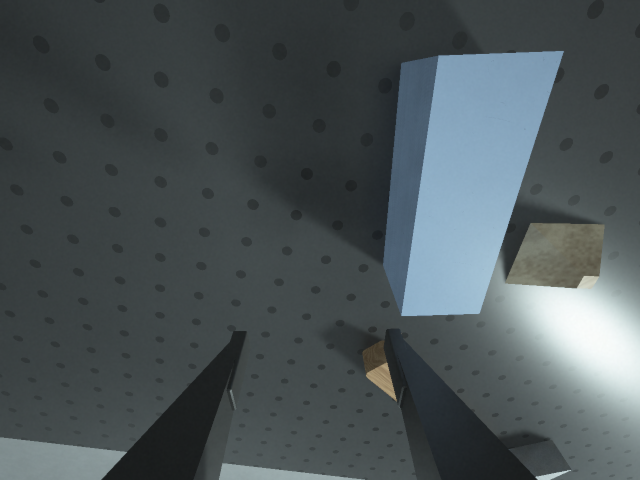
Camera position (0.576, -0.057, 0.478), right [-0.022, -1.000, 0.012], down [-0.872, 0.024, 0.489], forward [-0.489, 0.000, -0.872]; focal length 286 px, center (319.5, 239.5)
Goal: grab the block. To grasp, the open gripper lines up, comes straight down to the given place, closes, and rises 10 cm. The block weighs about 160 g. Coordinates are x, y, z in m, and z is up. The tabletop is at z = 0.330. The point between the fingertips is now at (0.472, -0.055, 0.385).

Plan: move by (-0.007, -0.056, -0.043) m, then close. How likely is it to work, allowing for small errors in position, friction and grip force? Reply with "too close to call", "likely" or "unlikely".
unlikely

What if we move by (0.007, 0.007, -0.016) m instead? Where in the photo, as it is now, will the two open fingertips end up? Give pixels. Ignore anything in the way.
(240, 305) and (365, 303)

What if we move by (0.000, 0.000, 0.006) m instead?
(246, 350) and (387, 348)
